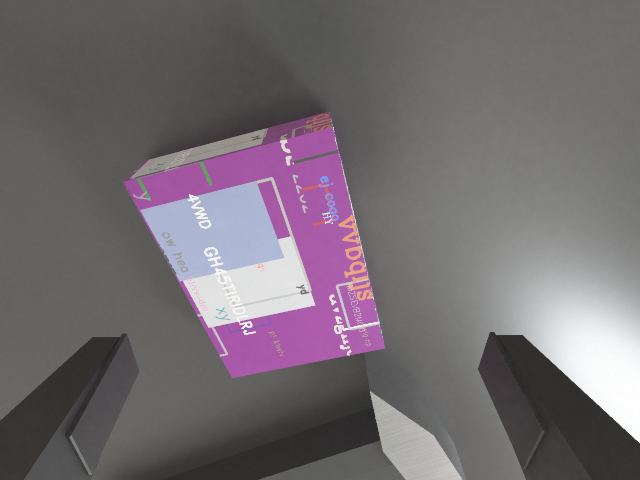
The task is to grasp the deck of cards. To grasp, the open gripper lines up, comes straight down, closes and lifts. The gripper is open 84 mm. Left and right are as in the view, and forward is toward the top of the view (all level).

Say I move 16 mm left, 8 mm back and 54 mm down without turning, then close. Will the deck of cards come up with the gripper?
Yes.
